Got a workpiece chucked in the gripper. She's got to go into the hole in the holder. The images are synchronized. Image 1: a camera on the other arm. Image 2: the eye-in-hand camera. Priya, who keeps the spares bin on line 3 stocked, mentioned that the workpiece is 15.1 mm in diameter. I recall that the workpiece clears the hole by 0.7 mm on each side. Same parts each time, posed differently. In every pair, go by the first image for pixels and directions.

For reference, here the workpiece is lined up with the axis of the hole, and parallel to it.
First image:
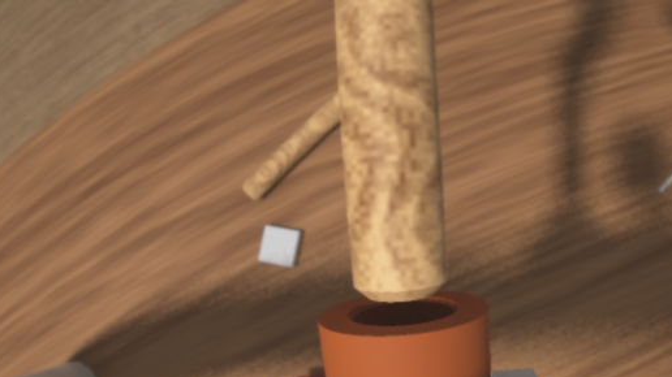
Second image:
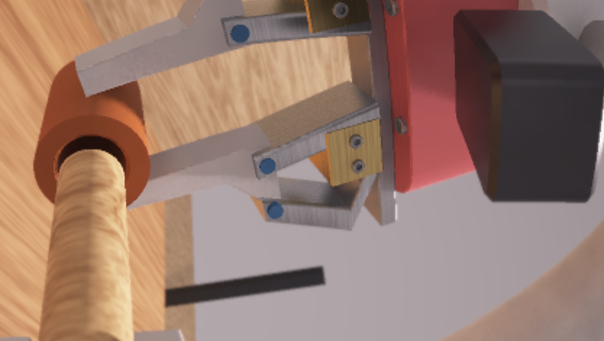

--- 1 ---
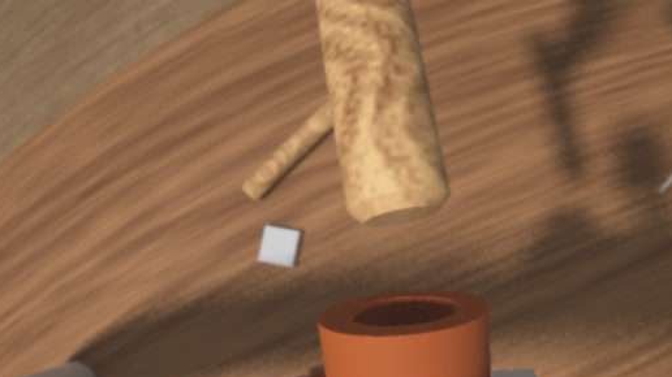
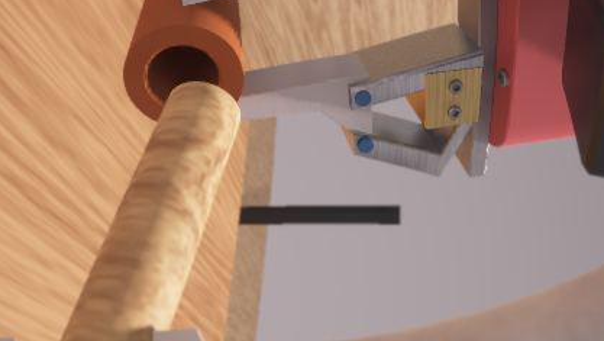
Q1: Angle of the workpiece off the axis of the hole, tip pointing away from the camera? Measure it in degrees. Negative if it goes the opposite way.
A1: -16
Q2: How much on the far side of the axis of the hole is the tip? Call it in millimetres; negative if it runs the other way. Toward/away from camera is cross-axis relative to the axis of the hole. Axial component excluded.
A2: -6
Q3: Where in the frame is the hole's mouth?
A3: [403, 309]
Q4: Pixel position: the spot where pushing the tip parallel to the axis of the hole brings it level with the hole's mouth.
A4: [409, 319]
